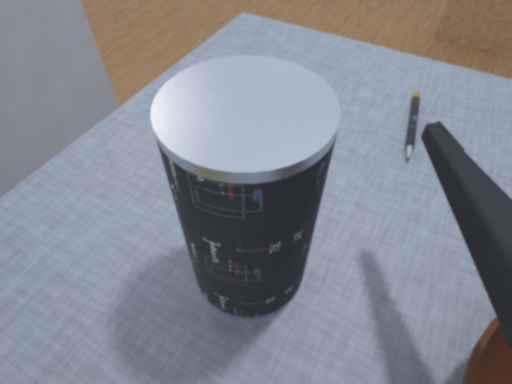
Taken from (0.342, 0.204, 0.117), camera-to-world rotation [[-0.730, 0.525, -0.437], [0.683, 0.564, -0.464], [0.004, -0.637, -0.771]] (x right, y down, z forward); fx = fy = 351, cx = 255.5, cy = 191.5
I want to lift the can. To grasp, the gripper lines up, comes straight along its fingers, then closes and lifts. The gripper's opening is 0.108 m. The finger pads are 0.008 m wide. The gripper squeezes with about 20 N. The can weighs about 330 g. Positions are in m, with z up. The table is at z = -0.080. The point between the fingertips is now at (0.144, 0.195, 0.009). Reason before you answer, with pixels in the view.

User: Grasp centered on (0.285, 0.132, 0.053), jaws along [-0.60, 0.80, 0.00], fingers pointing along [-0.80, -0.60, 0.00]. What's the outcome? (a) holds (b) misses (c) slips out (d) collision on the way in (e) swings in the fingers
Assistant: Open fingertips: (69, 80) and (412, 117)
Their height above the table: 0.133 m
Way in: clear.
Between the pads: nothing. They close 0.007 m to the side of it.
Answer: b
